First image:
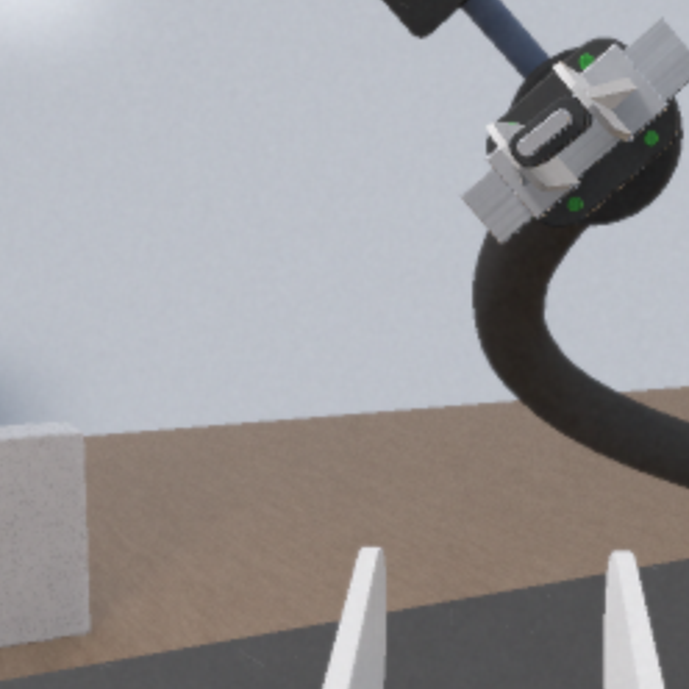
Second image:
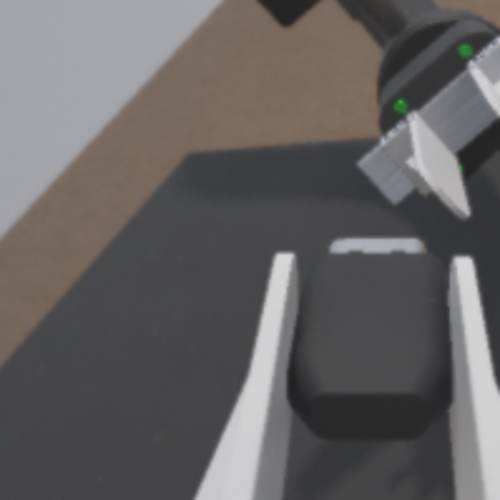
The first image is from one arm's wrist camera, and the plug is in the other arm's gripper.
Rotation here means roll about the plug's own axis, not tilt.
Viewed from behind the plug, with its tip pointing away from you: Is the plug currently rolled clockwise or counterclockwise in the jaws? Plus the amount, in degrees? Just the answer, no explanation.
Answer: 2° counterclockwise
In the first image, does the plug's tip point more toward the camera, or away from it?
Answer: Toward
